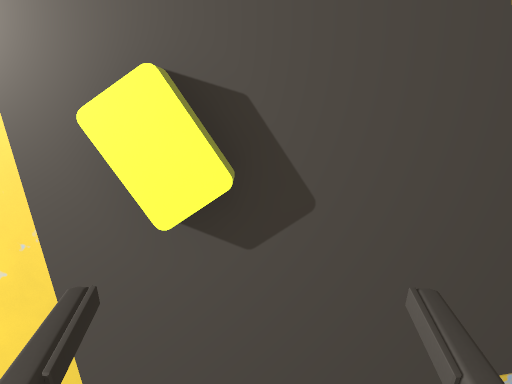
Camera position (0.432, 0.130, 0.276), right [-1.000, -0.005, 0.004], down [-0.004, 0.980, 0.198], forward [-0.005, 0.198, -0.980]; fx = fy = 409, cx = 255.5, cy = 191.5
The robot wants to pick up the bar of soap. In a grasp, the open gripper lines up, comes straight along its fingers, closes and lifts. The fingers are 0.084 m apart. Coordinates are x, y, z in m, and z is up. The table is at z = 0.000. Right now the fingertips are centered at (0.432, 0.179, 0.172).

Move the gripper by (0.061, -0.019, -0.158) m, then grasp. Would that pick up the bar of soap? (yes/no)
no

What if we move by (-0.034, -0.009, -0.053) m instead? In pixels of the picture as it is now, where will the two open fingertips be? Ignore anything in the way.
(232, 213) and (443, 215)

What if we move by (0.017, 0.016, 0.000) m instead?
(43, 348) and (342, 349)

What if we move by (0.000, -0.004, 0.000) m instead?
(97, 278) and (407, 280)

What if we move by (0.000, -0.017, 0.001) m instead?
(92, 236) and (413, 238)
